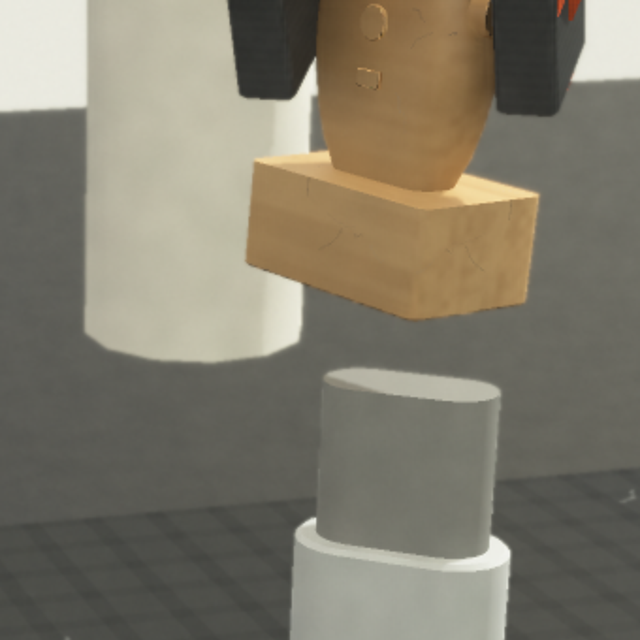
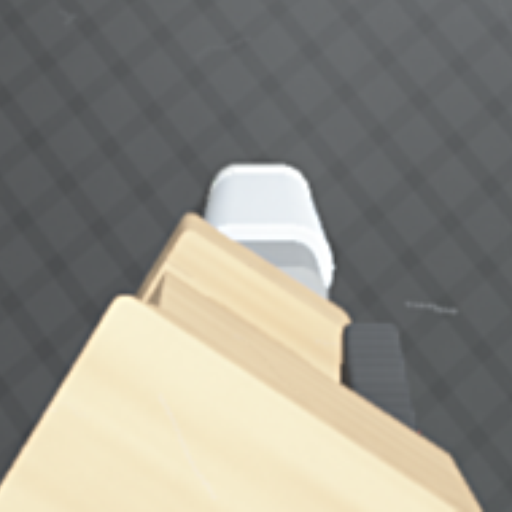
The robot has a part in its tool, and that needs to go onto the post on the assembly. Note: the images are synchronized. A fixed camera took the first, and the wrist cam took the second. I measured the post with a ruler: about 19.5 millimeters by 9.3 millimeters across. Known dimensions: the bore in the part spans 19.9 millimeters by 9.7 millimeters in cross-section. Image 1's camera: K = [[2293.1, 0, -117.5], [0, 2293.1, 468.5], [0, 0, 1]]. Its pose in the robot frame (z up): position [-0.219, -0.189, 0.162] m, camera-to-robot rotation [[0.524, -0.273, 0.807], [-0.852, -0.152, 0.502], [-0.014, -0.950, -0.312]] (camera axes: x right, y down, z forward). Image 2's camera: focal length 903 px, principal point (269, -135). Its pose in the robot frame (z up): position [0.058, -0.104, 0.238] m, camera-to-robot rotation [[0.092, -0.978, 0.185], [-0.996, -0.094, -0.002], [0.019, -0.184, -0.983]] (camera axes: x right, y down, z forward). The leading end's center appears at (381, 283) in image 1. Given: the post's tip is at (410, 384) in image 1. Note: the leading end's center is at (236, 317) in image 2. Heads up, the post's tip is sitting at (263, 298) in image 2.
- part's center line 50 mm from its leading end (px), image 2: (256, 495)
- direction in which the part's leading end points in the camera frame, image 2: [-0.07, 0.19, 0.98]
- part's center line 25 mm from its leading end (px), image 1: (405, 55)
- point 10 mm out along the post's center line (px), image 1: (416, 296)
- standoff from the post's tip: 11 mm
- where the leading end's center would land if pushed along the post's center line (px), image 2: (237, 295)
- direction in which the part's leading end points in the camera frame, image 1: [-0.03, 0.94, 0.33]

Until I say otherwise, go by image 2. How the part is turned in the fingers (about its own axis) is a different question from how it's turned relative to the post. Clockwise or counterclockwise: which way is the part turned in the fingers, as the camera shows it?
clockwise

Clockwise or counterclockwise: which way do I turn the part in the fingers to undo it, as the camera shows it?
counterclockwise

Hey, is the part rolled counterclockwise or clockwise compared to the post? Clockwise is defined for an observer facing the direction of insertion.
clockwise

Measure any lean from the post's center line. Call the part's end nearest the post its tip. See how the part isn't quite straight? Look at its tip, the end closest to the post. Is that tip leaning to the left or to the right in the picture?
Left

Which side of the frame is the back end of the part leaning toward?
Right
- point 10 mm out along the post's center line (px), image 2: (264, 318)
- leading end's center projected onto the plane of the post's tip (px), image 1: (375, 379)

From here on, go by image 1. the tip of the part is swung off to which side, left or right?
left
